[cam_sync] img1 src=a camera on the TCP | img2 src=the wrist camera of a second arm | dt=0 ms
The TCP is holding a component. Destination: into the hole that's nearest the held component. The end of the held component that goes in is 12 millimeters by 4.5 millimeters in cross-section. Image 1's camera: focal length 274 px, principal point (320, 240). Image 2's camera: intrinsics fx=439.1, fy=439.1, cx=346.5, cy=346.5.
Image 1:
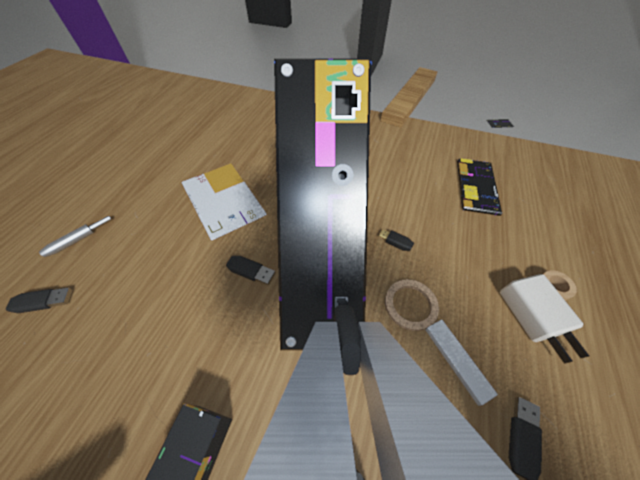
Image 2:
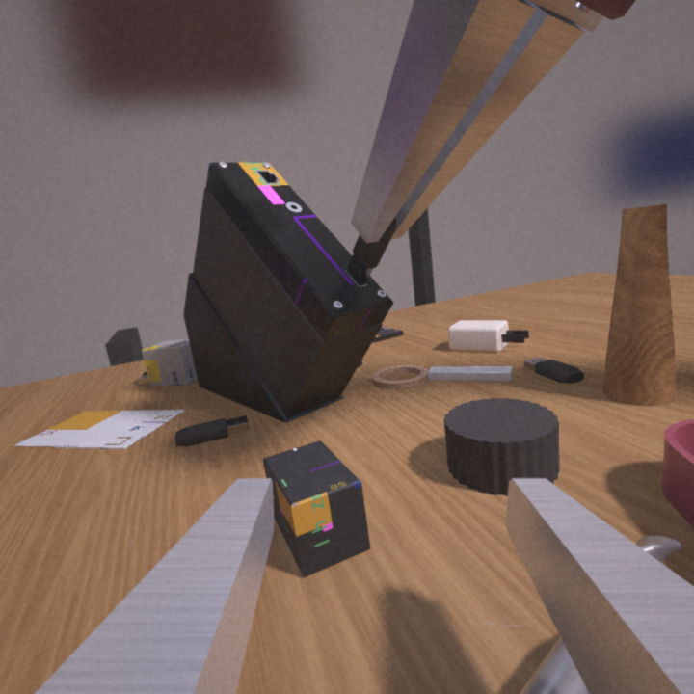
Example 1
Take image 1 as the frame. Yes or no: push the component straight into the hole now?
Yes. It's lined up and straight, so slide it straight in.
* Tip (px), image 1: (341, 310)
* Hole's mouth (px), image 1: (341, 310)
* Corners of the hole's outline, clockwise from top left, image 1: (336, 297), (346, 297), (346, 323), (335, 323)
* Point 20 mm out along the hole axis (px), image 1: (345, 330)
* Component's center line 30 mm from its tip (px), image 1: (347, 344)
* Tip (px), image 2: (355, 277)
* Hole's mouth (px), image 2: (355, 277)
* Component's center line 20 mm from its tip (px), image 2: (370, 245)
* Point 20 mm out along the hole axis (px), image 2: (370, 246)
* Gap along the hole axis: 0.2 mm
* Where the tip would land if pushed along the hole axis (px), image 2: (355, 277)
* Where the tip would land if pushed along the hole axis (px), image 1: (341, 310)
